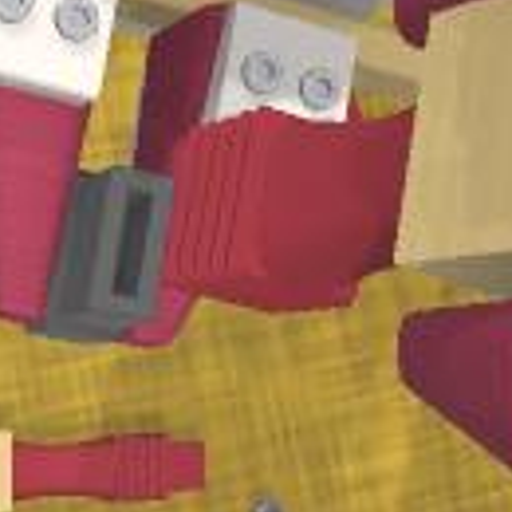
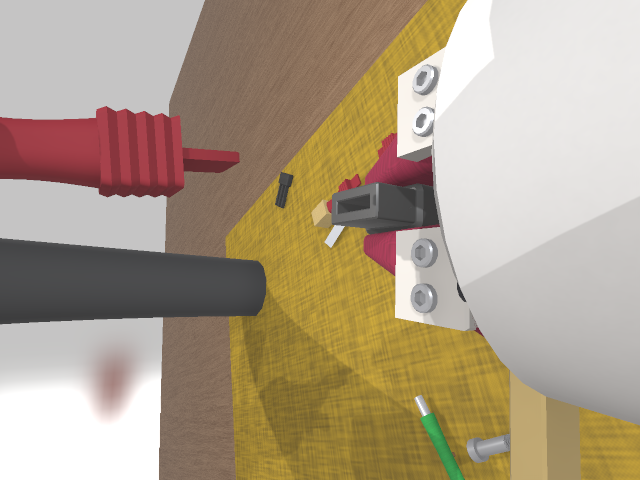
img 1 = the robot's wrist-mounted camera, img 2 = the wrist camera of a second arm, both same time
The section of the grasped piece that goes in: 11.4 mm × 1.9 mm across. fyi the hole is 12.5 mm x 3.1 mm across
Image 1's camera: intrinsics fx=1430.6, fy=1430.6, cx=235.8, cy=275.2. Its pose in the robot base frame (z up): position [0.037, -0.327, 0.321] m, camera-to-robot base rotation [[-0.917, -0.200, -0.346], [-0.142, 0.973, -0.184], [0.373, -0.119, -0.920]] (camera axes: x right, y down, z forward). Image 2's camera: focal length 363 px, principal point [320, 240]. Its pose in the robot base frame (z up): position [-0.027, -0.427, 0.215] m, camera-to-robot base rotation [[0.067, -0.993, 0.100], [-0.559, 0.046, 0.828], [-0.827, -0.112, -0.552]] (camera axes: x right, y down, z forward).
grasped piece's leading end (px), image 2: [230, 163]
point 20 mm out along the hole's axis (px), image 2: [276, 193]
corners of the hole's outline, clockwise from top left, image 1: [130, 188], [154, 194], [137, 297], [113, 292]
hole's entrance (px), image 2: [352, 204]
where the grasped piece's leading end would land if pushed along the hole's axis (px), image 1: [83, 262]
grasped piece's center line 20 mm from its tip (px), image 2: [119, 156]
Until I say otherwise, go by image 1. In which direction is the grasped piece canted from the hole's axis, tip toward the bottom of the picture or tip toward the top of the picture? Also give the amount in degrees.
up, 4°
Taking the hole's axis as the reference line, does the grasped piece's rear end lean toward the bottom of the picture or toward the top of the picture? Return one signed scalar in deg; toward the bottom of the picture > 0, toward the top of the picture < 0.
+4
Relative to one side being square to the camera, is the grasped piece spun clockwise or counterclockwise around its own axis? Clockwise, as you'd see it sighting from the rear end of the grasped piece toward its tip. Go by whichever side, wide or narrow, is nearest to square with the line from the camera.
clockwise
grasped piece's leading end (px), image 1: [178, 231]
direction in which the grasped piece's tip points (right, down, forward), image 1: [-0.52, 0.06, 0.85]
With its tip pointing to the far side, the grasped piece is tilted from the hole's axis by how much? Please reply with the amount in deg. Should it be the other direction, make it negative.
-6
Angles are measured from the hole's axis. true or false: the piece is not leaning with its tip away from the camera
true
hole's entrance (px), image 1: [133, 243]
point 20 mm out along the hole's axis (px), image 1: [200, 221]
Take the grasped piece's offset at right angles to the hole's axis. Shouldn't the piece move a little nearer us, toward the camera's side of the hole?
No
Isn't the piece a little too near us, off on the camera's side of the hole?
Yes
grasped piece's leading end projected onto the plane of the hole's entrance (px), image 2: [343, 184]
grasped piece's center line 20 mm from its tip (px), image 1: [291, 210]
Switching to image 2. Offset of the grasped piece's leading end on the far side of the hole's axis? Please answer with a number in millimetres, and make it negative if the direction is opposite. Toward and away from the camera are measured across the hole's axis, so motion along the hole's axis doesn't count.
+5
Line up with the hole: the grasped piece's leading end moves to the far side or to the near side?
near side
